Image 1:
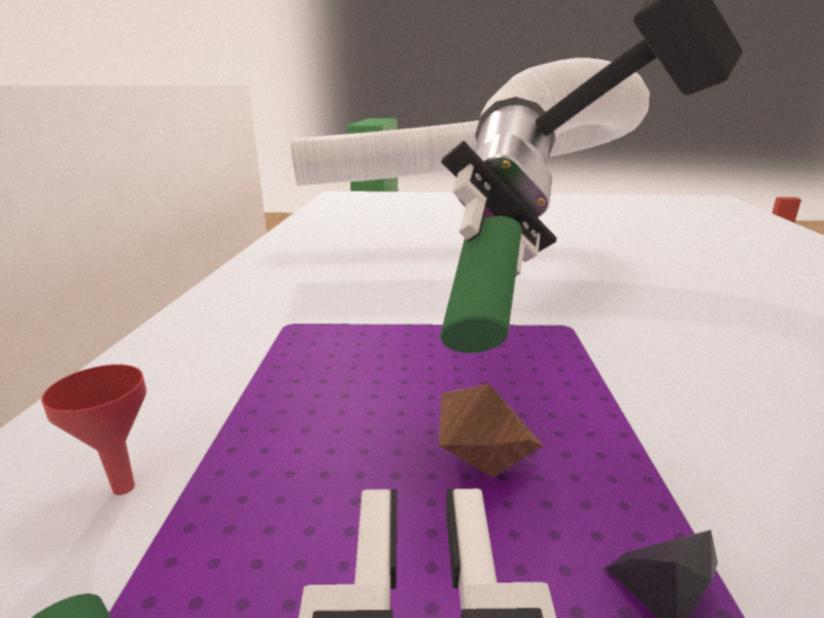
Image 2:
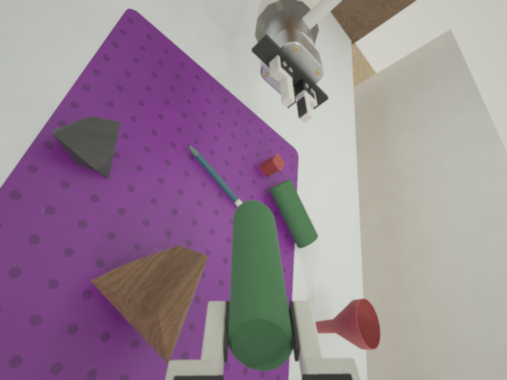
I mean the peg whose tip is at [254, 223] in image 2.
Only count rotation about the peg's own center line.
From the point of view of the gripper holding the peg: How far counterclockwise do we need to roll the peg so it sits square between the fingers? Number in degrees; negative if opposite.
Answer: -11

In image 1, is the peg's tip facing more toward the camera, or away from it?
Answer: toward

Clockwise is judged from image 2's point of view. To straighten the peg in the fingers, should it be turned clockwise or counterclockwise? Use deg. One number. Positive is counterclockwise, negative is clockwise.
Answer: -11

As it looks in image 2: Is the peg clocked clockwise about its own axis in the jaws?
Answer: no

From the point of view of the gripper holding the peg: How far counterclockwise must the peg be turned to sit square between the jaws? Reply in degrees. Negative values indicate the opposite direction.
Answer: -11
